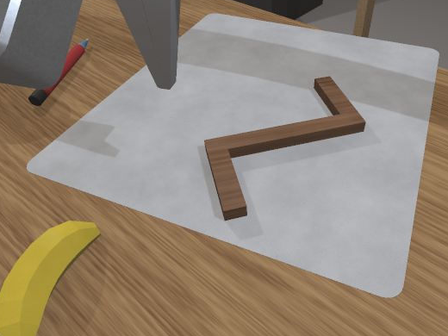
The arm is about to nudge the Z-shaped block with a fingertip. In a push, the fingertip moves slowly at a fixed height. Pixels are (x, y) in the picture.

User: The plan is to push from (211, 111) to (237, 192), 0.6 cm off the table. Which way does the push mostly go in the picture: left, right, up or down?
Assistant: down

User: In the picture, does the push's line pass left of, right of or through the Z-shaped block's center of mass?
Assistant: Left of it

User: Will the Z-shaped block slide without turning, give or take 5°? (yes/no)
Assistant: no
